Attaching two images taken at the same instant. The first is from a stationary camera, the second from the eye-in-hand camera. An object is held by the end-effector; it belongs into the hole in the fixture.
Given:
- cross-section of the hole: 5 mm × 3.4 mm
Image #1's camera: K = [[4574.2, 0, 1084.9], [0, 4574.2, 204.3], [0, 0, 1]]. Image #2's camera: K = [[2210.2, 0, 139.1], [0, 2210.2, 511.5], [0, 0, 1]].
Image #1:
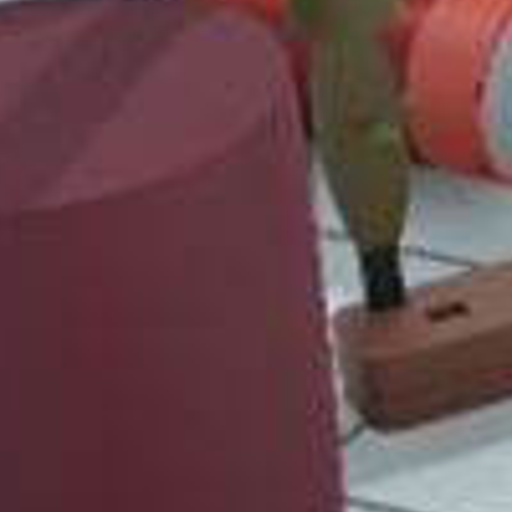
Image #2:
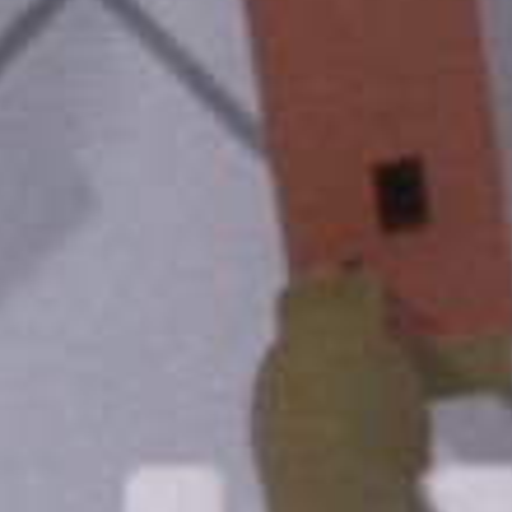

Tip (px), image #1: (385, 305)
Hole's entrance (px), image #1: (446, 312)
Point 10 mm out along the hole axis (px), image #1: (435, 237)
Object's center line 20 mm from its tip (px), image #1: (363, 155)
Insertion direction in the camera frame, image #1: [0.05, 0.88, 0.47]
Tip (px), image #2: (337, 293)
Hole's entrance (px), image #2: (401, 197)
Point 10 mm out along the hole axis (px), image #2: (406, 222)
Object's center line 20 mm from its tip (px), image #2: (339, 359)
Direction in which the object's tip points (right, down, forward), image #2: [0.08, -0.29, 0.95]
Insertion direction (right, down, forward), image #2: [0.08, -0.29, 0.95]
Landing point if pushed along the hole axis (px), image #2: (337, 293)
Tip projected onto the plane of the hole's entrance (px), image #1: (386, 306)

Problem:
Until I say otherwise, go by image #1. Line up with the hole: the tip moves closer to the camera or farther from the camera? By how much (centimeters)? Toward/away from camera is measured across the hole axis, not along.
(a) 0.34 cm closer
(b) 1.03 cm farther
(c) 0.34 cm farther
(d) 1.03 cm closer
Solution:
a

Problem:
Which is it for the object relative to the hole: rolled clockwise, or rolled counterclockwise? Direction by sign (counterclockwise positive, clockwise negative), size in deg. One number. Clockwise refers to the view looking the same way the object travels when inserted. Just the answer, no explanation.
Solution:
-1

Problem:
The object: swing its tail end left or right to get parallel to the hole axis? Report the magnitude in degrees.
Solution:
0 degrees

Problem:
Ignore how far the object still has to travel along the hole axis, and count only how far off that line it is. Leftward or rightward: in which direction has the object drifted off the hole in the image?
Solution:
Leftward

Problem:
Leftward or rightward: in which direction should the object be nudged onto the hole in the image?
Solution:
Rightward

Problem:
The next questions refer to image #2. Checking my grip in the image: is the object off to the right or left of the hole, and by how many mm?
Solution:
Left, 4.0 mm

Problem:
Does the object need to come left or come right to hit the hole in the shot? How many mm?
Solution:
Right, 4.0 mm

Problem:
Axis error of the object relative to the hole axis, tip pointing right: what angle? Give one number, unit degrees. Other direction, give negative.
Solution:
0
